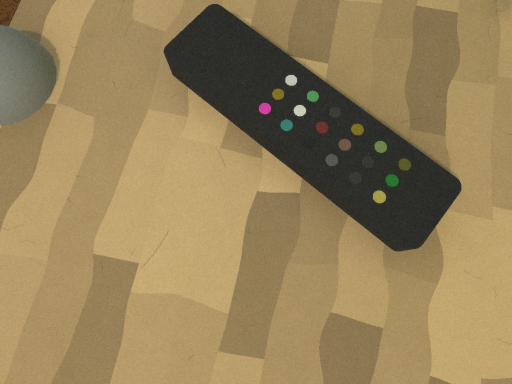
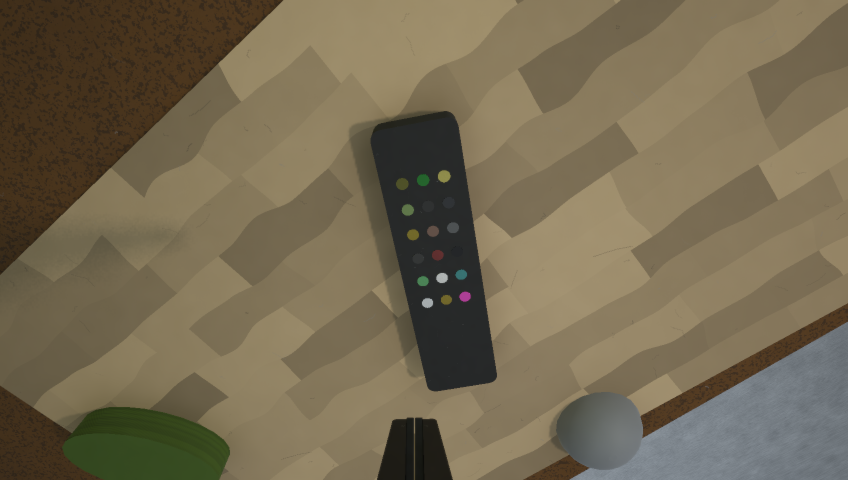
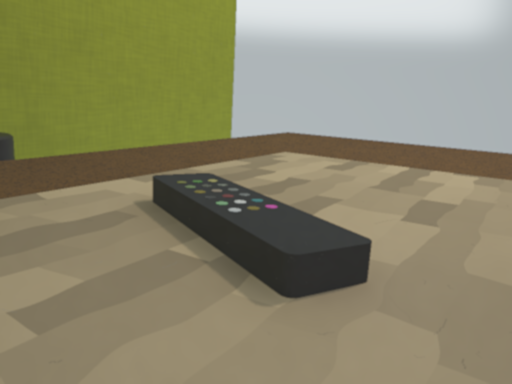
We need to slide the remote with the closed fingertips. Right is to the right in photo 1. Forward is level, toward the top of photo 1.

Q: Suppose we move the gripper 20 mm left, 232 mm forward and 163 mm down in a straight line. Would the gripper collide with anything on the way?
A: No
